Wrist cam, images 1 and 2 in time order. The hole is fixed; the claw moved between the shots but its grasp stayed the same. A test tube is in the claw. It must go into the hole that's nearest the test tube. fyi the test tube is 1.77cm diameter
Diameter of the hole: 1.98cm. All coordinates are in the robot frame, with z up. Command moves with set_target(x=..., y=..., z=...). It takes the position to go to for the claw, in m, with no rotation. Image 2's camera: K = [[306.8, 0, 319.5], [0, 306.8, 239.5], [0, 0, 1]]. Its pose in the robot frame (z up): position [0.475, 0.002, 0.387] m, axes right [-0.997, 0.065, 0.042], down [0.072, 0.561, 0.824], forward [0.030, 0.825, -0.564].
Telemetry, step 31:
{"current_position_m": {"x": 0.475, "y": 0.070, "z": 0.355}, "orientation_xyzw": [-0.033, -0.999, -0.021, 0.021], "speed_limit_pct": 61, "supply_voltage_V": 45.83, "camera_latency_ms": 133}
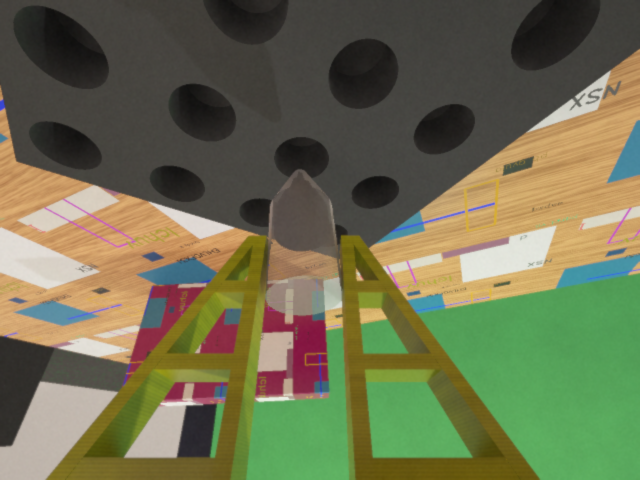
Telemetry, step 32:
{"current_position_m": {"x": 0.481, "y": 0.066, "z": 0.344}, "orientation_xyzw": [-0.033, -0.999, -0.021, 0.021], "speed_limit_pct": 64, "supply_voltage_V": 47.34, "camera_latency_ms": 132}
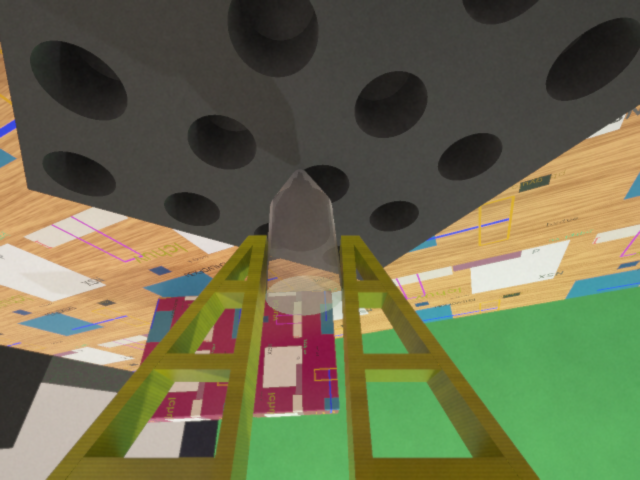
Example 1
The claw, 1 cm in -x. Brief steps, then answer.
Now at {"x": 0.481, "y": 0.066, "z": 0.344}
Move by {"x": -0.010, "y": 0.000, "z": 0.000}
x: 0.481 - 0.010 = 0.471
y: 0.066 + 0.000 = 0.066
z: 0.344 + 0.000 = 0.344
Final answer: set_target(x=0.471, y=0.066, z=0.344)
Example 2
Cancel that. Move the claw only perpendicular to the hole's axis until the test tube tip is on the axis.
set_target(x=0.475, y=0.075, z=0.344)
